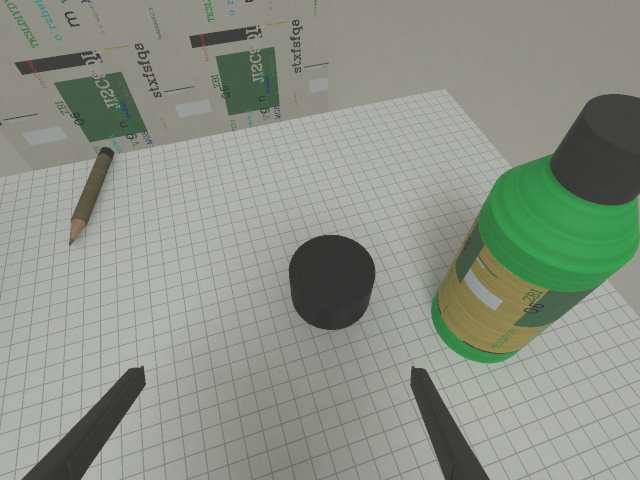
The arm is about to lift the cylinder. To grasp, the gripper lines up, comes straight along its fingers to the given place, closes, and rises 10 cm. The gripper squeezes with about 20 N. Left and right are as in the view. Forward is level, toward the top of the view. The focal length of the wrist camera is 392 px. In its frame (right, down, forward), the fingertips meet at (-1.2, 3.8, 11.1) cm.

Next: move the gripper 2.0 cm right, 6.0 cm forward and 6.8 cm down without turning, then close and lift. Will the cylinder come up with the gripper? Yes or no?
No

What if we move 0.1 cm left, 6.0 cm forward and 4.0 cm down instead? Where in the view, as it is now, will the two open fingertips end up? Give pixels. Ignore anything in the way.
(209, 267) and (374, 267)

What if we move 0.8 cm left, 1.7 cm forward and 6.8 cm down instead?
(190, 382) and (357, 382)

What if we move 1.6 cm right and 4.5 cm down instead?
(230, 410) and (429, 410)
